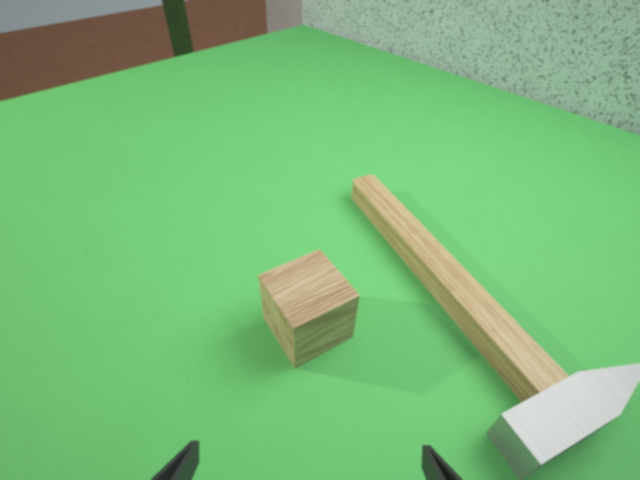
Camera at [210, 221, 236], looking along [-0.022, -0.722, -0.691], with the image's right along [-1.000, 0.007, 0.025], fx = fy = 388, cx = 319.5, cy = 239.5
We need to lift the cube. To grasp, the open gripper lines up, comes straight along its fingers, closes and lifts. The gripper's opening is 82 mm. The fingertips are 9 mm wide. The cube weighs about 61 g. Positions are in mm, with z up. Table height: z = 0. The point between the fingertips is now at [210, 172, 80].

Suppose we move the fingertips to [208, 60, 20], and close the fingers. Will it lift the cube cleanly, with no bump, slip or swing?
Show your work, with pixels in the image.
Open fingertips: [253, 303] and [373, 306]
Their height above the table: 20 mm
Way in: clear.
The fingers overlap it by 44 mm from their tips.
Width at the pads: 61 mm
Once gripped, the pads press on it about 10° from head-on.
Weight: about 61 g
Center of mass: [307, 307]
The pads can hold that.
Answer: Yes.
